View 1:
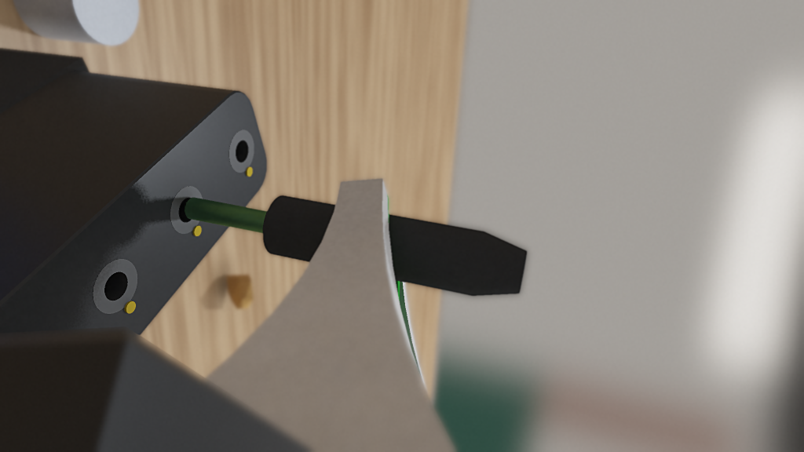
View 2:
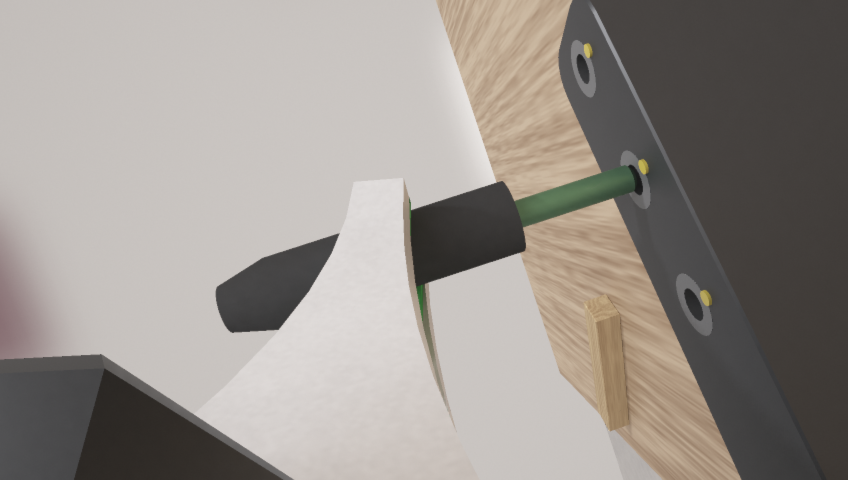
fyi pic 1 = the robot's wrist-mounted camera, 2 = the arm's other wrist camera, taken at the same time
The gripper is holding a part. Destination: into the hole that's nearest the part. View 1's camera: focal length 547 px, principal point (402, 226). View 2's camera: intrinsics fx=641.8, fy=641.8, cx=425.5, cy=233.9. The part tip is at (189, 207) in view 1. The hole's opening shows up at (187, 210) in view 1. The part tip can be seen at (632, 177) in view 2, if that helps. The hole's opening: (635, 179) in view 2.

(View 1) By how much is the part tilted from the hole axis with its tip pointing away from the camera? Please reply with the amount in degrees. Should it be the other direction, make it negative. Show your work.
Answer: If it were straight, the part would be seen about 53° from end-on
It's seen about 54° from end-on
Its tail end leans 54 - 53 = 1° away from the camera, so its tip points toward the camera
So: -1
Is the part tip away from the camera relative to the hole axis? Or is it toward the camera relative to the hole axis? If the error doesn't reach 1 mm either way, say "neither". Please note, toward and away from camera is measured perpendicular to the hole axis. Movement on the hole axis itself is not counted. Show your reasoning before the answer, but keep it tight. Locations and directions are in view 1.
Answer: View 1: tip at (189, 207), hole at (187, 210)
View 2: tip at (632, 177), hole at (635, 179)
Let g be the gap along the axis, d the offset away from view 1's camera, and s the offset downward in view 1
s ≈ -0.5 mm
In view 1 it looks 0.3 mm out along the axis: 0.79 g + 0.61 d = 0.3
In view 2 it looks 0.3 mm out along the axis: 0.94 g - 0.19 d - 0.29 s = 0.3
Solving: g = 0.2 mm, d = 0.2 mm
So: neither
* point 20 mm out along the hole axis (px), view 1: (285, 229)
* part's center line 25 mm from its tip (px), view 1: (315, 232)
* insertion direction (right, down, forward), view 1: [-0.94, -0.17, 0.28]
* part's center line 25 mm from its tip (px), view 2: (465, 231)
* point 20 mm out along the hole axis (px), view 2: (502, 226)
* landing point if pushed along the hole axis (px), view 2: (633, 176)
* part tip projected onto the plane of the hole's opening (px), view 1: (188, 207)
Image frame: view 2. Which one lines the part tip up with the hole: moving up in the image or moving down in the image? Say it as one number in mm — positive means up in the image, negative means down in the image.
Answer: -0.5
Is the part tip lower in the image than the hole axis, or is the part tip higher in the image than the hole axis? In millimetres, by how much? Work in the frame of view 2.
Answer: 0.5 mm higher
